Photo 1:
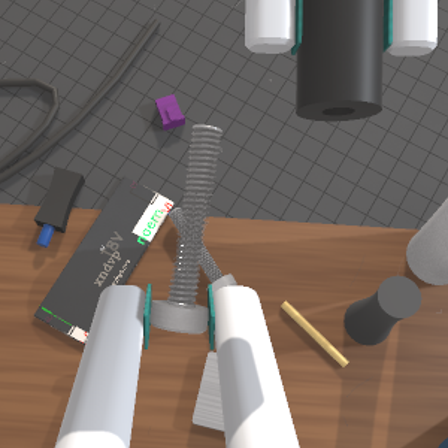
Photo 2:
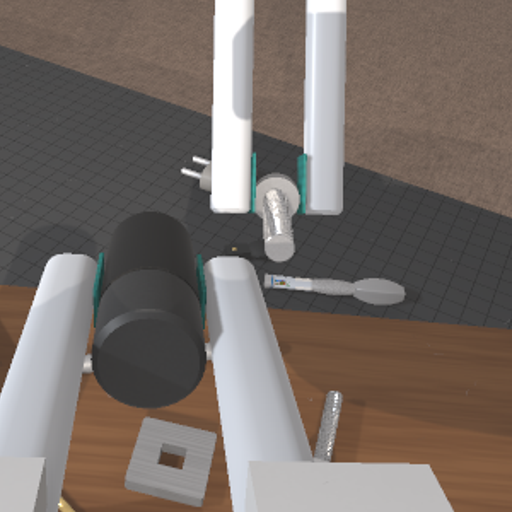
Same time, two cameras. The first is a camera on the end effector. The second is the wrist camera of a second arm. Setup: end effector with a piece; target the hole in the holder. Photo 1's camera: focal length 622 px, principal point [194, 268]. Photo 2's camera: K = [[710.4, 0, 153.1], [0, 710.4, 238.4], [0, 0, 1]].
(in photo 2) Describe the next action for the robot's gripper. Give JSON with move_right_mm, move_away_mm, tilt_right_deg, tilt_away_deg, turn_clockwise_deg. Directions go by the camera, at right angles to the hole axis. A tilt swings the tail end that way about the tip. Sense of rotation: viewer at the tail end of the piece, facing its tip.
{"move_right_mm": -32.7, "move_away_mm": -8.2, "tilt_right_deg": -7, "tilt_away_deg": -4, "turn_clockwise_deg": 0}
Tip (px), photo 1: [207, 127]
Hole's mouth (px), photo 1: [338, 111]
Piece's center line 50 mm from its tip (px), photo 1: [178, 318]
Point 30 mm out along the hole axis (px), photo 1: [336, 227]
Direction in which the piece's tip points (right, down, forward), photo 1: [0.15, -0.99, -0.05]
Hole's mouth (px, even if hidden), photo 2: [150, 251]
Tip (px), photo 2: [279, 248]
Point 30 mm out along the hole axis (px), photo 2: [151, 211]
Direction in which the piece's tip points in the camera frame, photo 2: [-0.14, 0.32, -0.94]
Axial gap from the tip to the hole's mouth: 4.7 mm
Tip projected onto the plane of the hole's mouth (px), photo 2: [282, 255]
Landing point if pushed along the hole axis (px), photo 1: [207, 109]
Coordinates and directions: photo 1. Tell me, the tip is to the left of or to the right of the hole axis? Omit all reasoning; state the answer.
Left
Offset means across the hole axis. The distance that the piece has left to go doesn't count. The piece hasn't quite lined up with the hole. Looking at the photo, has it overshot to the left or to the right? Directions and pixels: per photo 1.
It has overshot to the left.
